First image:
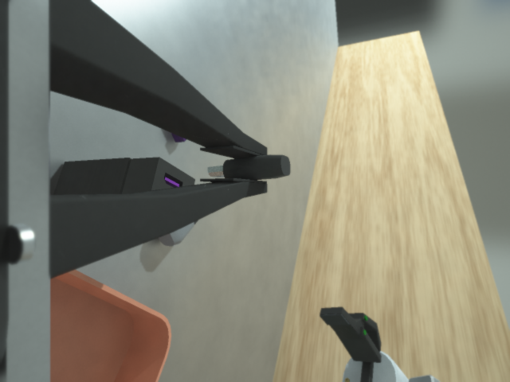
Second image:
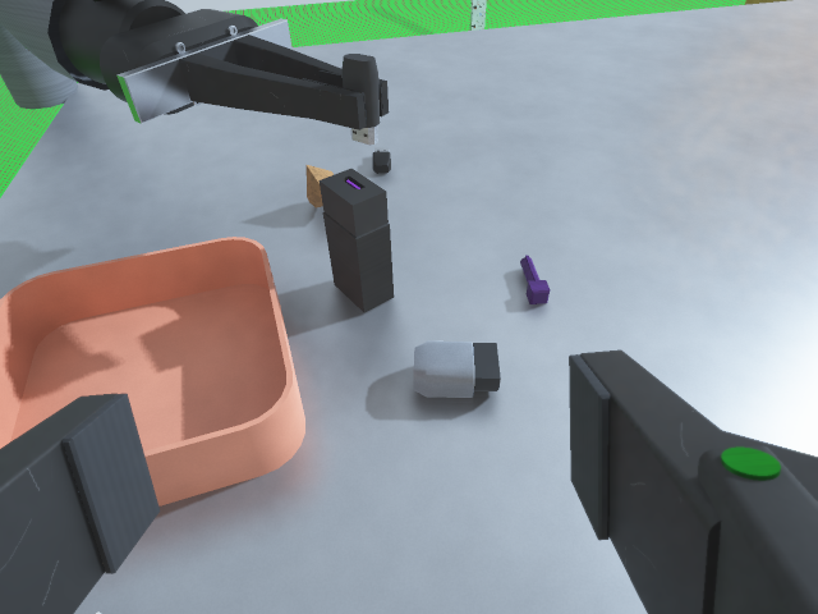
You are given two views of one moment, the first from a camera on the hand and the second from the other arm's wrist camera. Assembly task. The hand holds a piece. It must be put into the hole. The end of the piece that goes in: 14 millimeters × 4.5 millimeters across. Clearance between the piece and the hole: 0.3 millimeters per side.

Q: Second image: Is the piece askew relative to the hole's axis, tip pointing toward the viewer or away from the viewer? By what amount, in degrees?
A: toward, 3°
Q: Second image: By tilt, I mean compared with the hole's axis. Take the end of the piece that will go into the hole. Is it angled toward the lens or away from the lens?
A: Toward the lens
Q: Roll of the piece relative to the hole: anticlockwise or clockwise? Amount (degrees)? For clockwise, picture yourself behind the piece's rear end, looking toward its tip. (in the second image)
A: anticlockwise, 18°
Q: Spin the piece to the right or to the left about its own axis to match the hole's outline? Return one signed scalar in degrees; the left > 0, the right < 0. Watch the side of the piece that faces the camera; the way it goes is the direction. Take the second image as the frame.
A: 18
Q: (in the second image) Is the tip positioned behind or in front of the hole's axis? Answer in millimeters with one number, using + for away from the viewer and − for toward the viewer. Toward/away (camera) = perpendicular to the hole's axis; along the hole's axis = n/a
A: 0
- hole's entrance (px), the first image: [173, 182]
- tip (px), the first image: [215, 172]
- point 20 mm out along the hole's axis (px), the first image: [206, 181]
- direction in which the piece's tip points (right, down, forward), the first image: [-0.92, 0.06, 0.39]
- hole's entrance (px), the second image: [353, 183]
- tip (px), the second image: [363, 141]
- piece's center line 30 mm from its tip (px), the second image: [360, 74]
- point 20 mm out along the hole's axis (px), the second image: [348, 145]
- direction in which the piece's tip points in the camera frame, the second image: [-0.01, 0.77, 0.64]
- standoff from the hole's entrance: 21 mm
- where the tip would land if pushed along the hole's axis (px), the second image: [367, 181]
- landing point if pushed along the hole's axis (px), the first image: [180, 173]
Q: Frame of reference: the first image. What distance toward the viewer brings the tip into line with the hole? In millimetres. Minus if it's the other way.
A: 6
